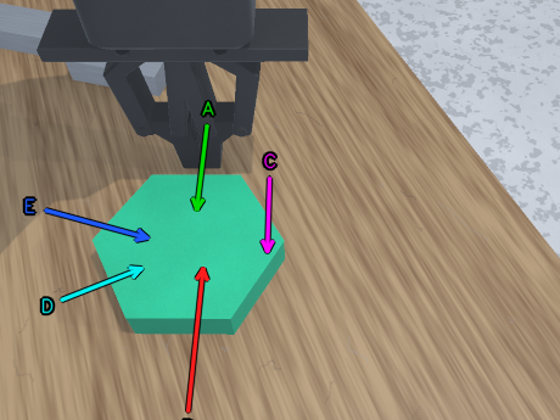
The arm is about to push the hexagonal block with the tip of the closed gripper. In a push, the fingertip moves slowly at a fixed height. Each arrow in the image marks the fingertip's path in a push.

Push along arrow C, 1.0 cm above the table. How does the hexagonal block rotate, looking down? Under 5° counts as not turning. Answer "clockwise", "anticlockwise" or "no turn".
clockwise
